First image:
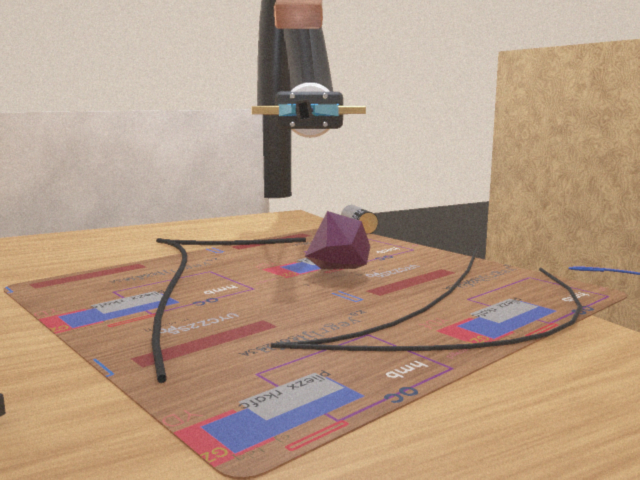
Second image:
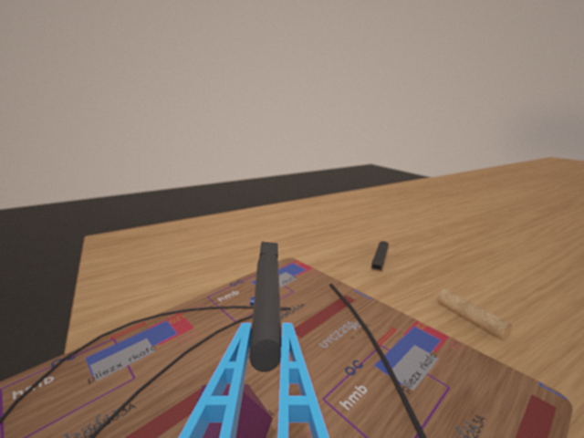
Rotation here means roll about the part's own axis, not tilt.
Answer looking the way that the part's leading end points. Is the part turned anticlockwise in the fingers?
No

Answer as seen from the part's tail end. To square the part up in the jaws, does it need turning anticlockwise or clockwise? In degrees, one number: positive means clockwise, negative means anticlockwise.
-9
